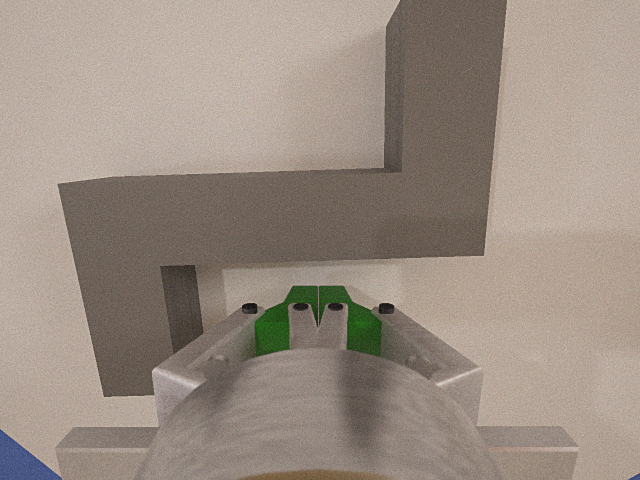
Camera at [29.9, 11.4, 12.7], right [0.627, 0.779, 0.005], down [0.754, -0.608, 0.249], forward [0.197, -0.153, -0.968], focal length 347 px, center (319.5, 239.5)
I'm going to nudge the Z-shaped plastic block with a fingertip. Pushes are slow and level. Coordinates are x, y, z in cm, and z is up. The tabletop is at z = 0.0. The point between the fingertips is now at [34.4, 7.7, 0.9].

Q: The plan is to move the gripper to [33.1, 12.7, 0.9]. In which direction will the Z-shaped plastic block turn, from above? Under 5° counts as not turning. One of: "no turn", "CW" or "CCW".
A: CCW

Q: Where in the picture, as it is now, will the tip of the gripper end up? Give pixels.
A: [407, 199]
